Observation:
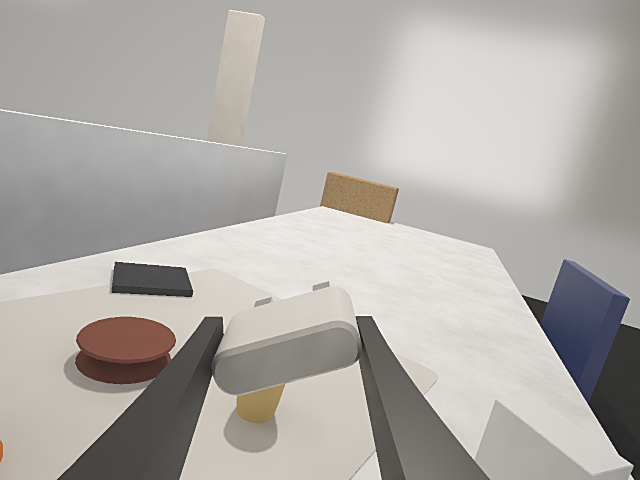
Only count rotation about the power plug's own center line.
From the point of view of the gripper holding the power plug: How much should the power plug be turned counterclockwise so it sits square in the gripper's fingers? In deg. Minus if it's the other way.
-16.8

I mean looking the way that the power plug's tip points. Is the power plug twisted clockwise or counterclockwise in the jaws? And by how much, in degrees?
counterclockwise, 16.8°
